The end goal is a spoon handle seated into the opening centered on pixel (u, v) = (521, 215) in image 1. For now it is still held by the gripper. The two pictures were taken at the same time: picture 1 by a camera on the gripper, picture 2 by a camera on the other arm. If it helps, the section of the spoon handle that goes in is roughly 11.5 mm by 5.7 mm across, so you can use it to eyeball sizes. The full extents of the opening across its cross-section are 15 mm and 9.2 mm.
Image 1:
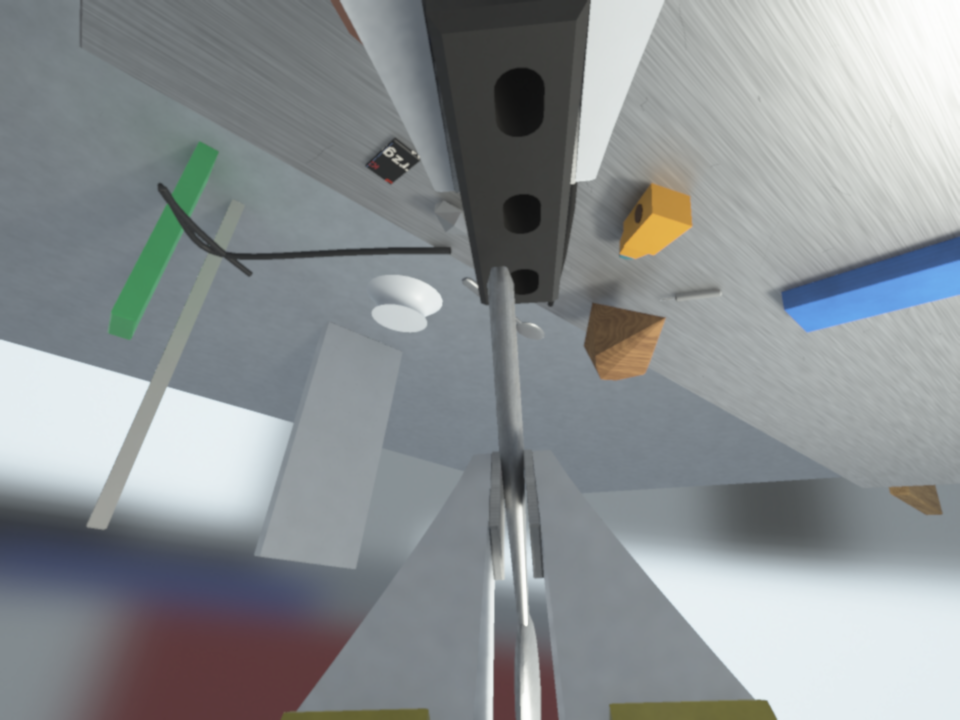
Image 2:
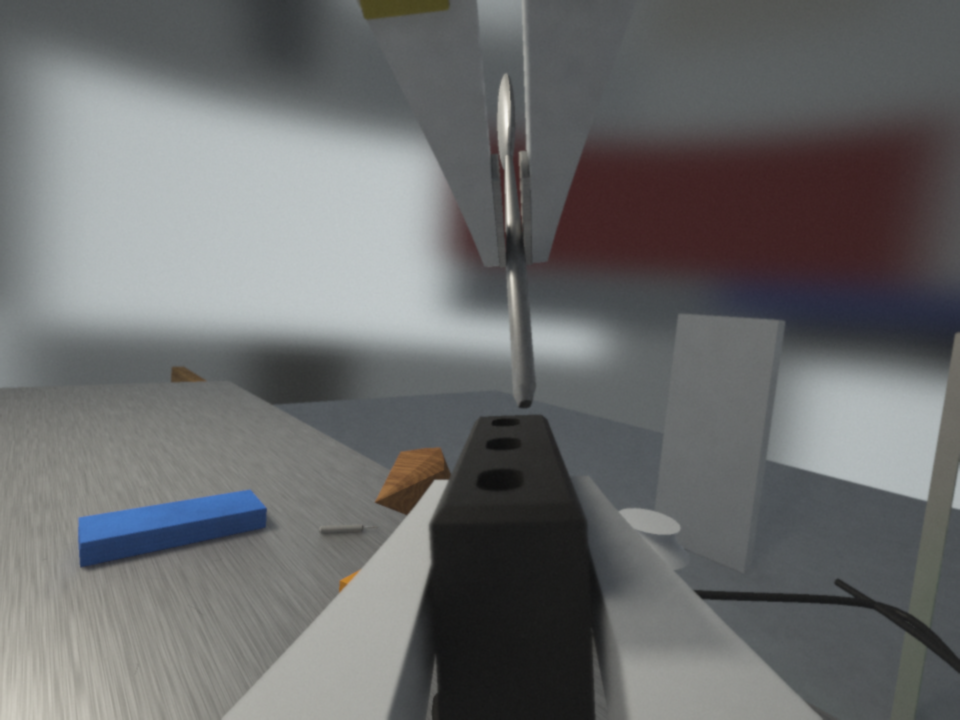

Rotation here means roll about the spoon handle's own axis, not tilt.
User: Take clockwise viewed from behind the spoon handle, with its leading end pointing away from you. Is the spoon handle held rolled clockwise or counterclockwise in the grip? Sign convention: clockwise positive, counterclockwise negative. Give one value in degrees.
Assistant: -8

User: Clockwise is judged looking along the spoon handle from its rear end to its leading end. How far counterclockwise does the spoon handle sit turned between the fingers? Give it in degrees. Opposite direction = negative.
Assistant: +8

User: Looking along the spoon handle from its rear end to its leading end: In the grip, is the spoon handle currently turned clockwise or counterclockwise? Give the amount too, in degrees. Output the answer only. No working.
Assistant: Counterclockwise, 8°

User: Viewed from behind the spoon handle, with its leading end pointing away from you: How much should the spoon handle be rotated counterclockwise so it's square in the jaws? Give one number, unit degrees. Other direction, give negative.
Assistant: -8
